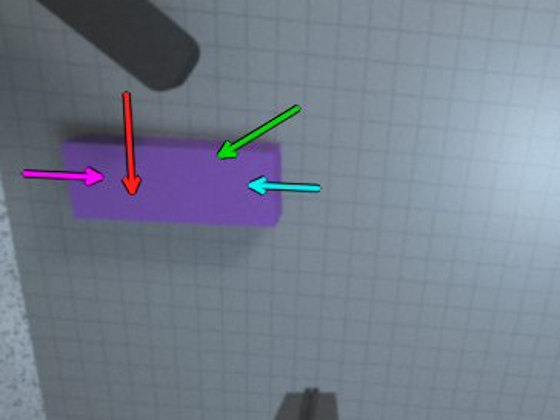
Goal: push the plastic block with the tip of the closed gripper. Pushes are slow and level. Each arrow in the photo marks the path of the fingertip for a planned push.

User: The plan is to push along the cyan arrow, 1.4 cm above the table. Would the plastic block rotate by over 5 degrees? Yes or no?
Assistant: No
